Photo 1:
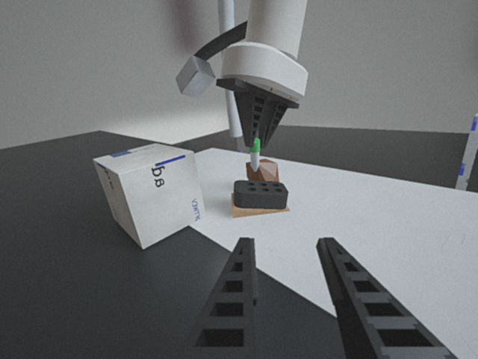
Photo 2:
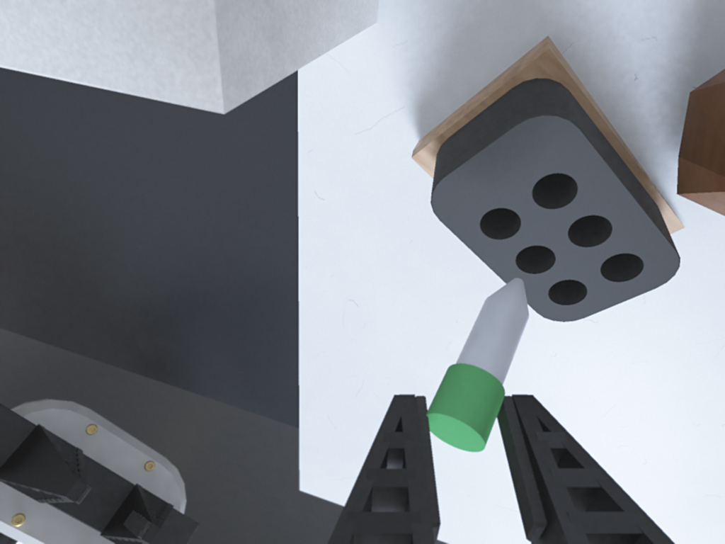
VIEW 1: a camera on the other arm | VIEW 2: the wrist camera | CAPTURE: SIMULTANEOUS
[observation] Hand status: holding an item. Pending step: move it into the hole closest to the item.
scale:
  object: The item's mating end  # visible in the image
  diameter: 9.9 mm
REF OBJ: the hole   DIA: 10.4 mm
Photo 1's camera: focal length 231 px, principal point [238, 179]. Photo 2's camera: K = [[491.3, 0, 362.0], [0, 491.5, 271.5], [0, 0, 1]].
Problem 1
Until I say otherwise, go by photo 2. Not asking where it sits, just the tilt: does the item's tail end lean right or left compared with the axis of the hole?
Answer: left
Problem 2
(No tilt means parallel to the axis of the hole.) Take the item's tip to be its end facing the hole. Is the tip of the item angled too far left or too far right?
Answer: Too far right
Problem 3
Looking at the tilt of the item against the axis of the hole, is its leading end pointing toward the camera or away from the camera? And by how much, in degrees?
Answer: 2.1° toward
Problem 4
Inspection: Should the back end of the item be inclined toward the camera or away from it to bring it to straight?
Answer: The back end should be inclined 2.1° toward the camera.
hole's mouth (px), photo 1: [251, 189]
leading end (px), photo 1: [255, 171]
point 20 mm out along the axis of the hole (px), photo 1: [253, 173]
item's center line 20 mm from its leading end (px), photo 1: [254, 156]
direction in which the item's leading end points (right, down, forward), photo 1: [0.07, 0.78, 0.63]
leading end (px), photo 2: [518, 281]
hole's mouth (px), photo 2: [500, 224]
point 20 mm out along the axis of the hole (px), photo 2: [502, 276]
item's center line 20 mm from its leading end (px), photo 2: [489, 349]
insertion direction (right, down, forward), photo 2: [0.18, -0.68, 0.71]
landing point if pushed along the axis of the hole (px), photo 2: [514, 223]
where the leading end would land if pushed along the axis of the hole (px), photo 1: [253, 188]
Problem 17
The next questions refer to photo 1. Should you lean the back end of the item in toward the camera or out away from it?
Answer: away
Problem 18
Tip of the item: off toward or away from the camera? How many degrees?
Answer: Away, 18.3°
